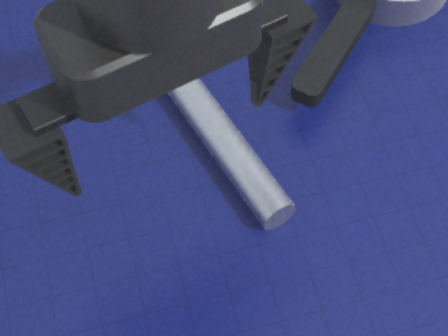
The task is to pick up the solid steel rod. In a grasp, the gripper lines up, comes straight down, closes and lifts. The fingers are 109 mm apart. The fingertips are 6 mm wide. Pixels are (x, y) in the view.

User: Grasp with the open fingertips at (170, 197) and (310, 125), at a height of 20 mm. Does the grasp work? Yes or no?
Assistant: No
